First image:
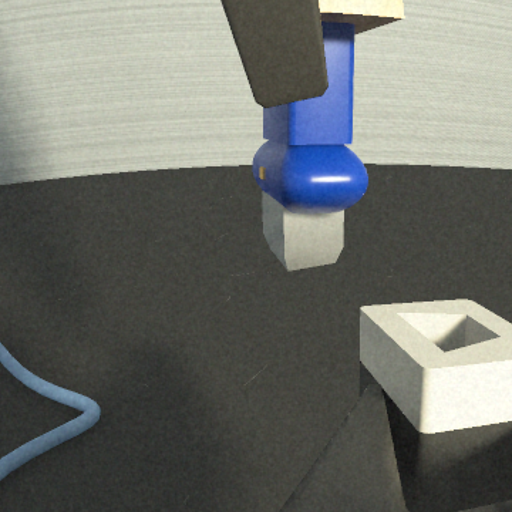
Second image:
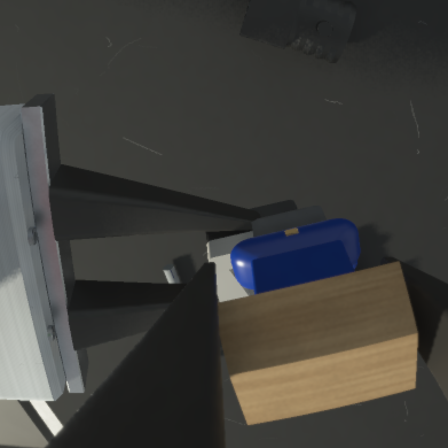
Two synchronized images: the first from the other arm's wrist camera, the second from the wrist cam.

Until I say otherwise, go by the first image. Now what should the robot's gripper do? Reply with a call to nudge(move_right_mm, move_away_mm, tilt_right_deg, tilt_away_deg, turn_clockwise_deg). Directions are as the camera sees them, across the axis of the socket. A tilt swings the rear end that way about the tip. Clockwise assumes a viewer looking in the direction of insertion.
nudge(23.0, -0.2, -1, 3, 2)
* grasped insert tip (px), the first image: (303, 257)
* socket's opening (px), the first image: (451, 327)
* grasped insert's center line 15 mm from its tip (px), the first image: (303, 159)
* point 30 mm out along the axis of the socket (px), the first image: (459, 131)
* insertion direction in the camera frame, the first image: [0.00, 0.93, 0.36]
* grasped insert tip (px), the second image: (288, 225)
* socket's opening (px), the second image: (266, 277)
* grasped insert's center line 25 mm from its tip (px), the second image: (304, 287)
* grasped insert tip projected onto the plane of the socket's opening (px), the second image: (280, 206)
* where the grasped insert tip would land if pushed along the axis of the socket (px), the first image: (304, 323)
